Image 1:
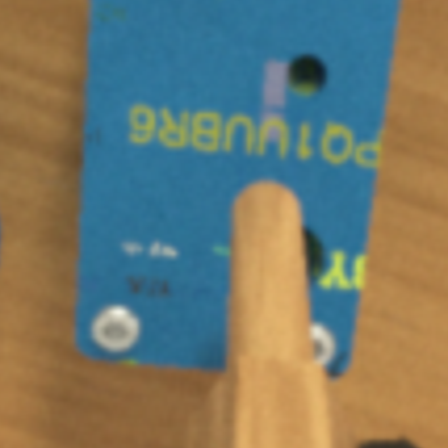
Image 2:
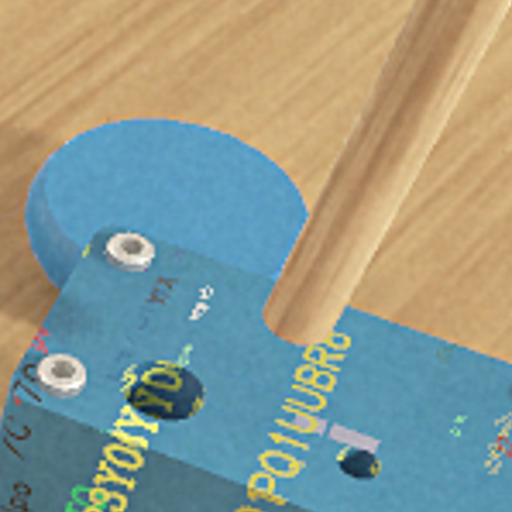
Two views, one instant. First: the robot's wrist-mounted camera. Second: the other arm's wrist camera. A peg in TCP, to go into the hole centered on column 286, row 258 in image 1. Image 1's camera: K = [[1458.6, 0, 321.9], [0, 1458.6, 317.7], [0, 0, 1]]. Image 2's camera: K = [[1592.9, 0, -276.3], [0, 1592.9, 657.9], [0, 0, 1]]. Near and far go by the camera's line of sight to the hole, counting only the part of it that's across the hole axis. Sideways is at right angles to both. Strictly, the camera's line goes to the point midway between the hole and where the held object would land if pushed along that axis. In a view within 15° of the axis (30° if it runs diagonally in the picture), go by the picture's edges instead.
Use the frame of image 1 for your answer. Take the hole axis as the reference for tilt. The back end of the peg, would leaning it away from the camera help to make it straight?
Yes
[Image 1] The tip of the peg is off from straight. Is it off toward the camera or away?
away
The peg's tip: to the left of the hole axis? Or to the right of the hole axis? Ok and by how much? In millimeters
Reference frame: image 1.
left, 2.5 mm
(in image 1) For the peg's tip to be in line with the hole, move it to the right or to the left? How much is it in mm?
right, 2.5 mm
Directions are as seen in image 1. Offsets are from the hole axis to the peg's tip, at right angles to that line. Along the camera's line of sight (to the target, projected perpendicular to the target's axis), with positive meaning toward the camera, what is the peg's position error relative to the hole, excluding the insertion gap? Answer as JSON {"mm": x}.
{"mm": 11.6}
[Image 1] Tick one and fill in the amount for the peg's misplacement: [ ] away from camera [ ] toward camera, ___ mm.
Toward camera, 11.6 mm
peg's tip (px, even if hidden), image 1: [266, 213]
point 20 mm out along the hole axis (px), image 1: [286, 324]
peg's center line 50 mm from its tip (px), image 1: [271, 395]
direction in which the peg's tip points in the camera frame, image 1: [-0.05, -0.39, 0.92]
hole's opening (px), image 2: [163, 390]
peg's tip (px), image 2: [295, 322]
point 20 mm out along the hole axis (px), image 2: [209, 265]
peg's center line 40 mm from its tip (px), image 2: [451, 23]
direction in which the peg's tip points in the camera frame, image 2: [-0.08, 0.55, 0.83]
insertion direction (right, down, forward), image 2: [-0.04, 0.58, 0.82]
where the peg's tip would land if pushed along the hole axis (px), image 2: [258, 404]
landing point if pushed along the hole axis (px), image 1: [267, 175]
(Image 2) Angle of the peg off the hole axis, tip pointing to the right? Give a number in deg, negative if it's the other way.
-2.6
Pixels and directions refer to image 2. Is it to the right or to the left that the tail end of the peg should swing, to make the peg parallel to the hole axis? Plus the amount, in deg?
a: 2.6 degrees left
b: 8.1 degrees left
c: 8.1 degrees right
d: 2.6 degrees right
a
